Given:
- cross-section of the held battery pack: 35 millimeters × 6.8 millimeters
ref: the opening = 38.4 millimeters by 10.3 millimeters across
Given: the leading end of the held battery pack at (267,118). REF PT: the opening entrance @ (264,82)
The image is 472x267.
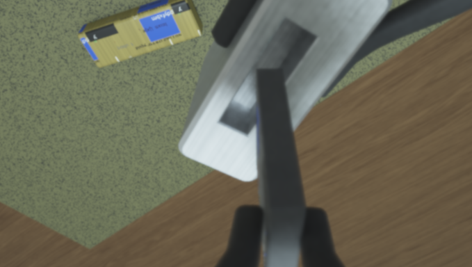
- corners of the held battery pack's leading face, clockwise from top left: (258,69), (280,68), (275,157), (257,158)
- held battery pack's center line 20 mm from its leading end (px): (273,169)
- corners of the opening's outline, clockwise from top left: (285,18), (317,37), (248,136), (218,122)
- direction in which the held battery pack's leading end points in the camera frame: [-0.10, -0.70, 0.71]
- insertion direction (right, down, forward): [-0.01, -0.61, 0.79]
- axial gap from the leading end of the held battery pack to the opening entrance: 5 mm
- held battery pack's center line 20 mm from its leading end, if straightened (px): (266,163)
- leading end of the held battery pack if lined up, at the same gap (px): (264,92)
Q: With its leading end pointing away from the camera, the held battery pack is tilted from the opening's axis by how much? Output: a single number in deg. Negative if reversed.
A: -7
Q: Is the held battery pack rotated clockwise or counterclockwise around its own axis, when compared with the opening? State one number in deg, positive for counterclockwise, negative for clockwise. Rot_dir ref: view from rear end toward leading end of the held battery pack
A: 30
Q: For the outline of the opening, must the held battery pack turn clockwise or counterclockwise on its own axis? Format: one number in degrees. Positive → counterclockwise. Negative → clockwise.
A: -30
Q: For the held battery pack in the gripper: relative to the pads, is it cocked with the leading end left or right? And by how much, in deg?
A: 7° left
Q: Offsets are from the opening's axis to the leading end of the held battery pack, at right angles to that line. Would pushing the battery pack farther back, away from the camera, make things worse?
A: Yes
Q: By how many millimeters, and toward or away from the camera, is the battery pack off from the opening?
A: 8 mm away from the camera.
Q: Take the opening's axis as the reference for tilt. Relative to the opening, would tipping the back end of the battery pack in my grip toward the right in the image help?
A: No
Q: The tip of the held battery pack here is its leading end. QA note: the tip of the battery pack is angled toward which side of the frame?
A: Left
